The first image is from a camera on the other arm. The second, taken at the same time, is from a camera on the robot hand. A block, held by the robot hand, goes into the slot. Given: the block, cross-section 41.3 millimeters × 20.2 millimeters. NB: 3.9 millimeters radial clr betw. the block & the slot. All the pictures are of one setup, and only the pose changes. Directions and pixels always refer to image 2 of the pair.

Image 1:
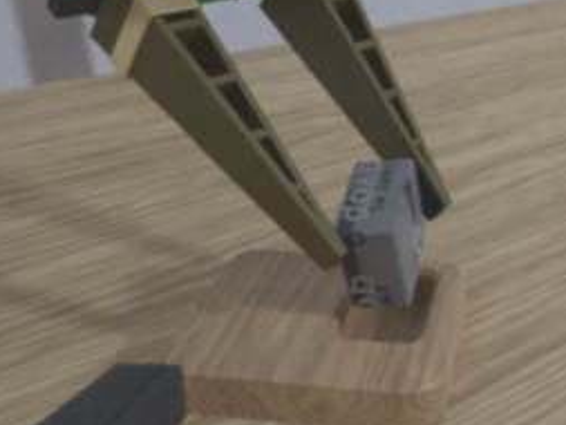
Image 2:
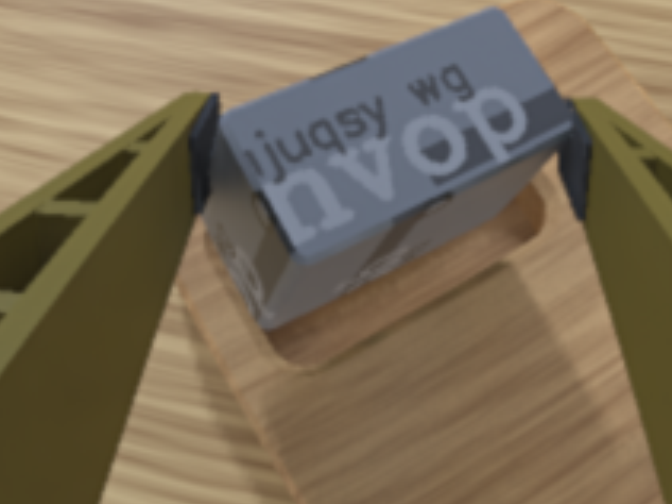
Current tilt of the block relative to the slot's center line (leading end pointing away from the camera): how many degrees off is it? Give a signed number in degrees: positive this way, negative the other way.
0

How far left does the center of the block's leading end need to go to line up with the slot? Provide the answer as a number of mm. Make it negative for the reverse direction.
-4.5

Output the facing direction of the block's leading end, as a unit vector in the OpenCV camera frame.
[-0.24, 0.54, 0.81]

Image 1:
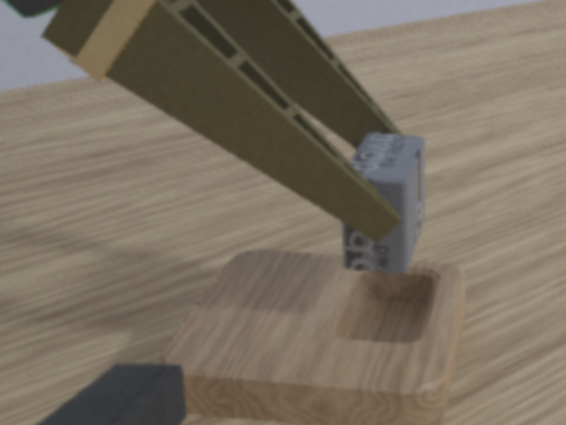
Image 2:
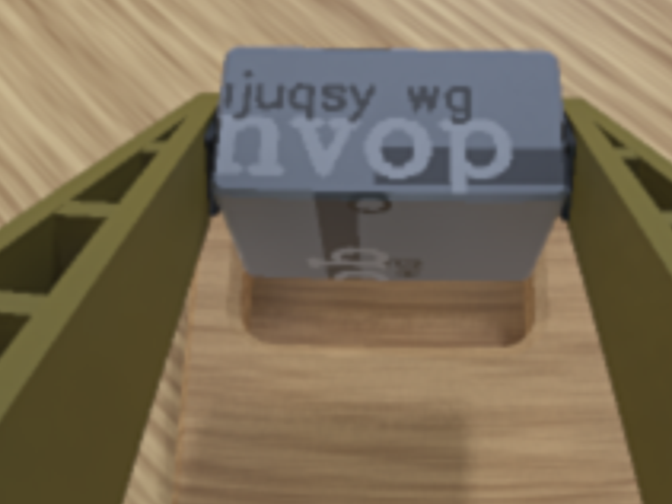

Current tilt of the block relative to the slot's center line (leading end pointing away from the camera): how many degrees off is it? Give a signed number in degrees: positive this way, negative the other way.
0

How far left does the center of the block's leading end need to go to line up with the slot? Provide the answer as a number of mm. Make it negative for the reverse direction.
0.0

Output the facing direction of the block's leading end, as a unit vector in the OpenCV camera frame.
[0.01, 0.56, 0.83]

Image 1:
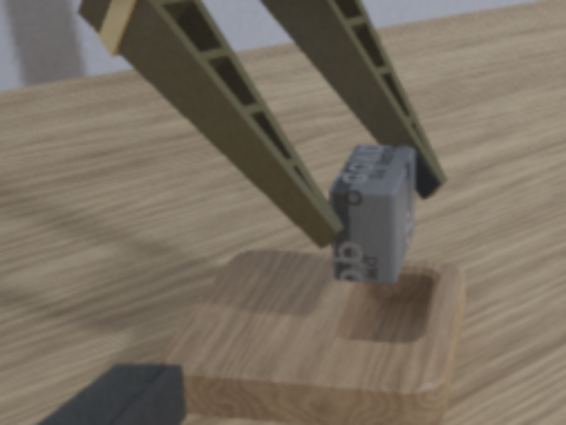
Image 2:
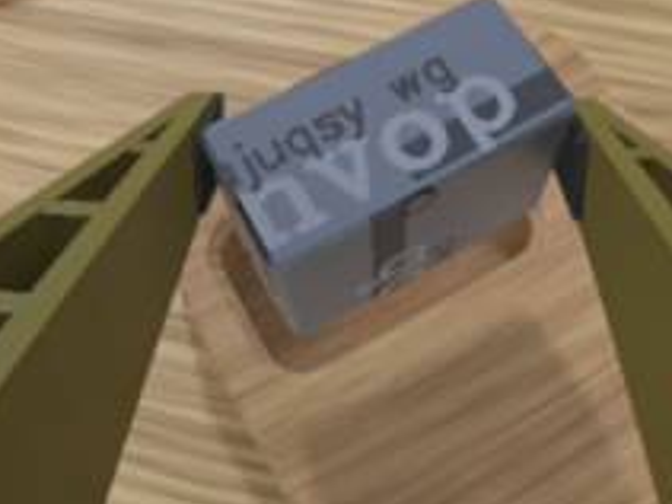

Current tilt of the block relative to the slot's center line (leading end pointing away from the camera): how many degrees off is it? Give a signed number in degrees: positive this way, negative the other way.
0

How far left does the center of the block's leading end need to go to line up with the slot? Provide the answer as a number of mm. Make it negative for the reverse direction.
1.9

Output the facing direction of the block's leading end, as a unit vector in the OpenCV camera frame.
[0.01, 0.56, 0.83]

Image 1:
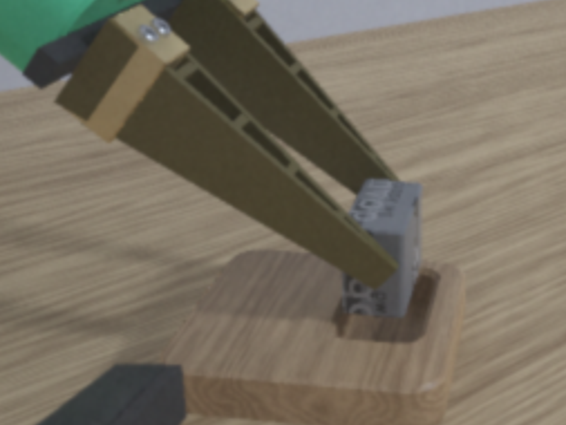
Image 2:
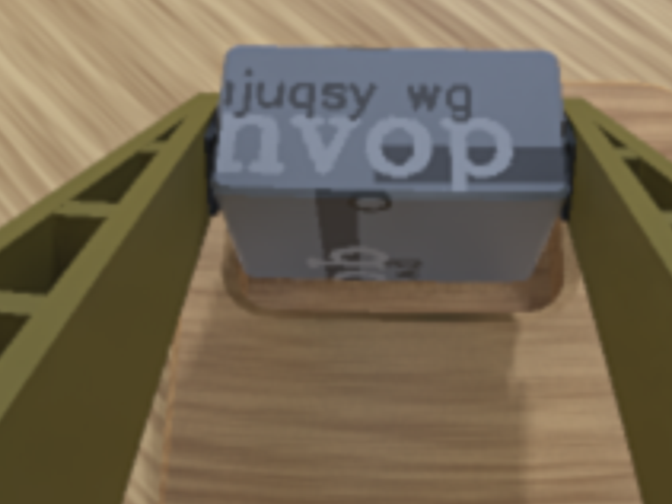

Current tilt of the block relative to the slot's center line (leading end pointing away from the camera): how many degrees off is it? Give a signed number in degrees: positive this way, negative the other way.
0

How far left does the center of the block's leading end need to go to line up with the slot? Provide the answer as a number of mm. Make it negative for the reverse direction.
-2.0

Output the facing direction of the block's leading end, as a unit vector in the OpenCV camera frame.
[0.01, 0.57, 0.82]
